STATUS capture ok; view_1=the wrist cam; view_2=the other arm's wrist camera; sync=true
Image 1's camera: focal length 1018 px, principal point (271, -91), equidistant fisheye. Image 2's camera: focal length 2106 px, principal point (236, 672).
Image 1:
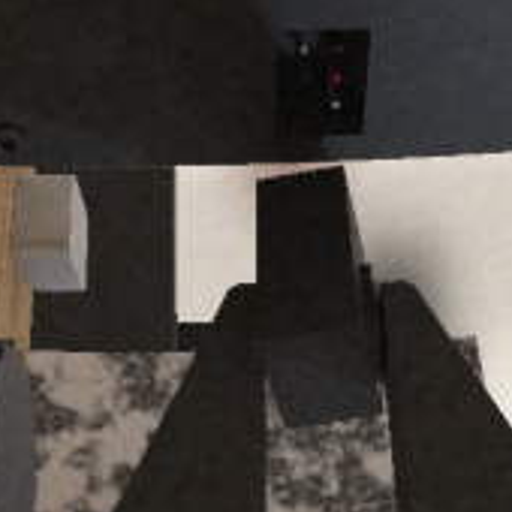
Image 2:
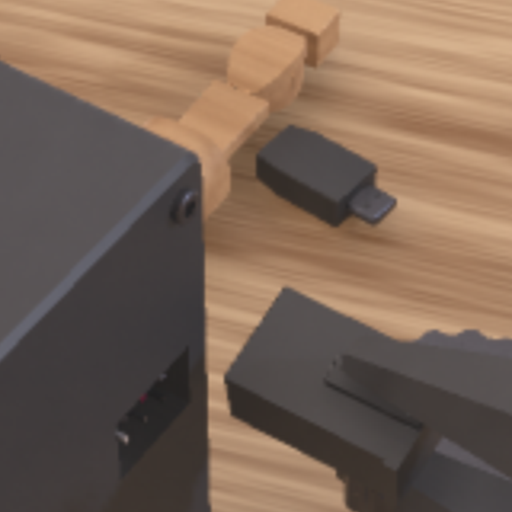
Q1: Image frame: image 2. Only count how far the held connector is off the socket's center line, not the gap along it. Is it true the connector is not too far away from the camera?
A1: No

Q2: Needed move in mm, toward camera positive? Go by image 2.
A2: 10.8 mm

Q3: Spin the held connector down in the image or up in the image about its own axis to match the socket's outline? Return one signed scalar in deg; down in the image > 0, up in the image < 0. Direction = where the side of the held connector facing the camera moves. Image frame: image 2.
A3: -13

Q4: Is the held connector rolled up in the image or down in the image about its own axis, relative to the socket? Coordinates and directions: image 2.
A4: down

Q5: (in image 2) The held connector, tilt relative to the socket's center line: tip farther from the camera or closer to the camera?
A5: closer

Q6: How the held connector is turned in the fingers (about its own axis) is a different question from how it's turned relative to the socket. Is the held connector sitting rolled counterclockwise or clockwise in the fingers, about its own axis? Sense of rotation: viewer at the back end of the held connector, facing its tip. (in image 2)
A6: counterclockwise

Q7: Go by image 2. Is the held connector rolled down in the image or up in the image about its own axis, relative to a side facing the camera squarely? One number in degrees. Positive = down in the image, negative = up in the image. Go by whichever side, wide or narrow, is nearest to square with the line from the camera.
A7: -24

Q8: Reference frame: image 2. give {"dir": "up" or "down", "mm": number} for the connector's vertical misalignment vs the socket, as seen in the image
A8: {"dir": "up", "mm": 13.4}

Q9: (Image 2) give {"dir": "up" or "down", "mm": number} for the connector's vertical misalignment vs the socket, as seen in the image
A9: {"dir": "up", "mm": 13.4}
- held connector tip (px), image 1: (311, 214)
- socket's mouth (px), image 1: (321, 84)
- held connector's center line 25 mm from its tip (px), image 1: (321, 369)
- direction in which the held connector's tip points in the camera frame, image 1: [-0.01, -0.45, 0.89]
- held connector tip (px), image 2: (256, 350)
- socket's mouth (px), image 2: (154, 413)
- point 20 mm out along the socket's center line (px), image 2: (283, 480)
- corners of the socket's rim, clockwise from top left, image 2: (188, 346), (190, 402), (120, 480), (116, 424)
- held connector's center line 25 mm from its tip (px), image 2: (419, 433)
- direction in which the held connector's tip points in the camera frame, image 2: [-0.85, -0.47, 0.25]
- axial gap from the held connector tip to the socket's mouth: 4.5 mm
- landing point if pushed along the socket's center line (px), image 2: (228, 336)
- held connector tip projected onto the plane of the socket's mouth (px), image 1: (308, 192)
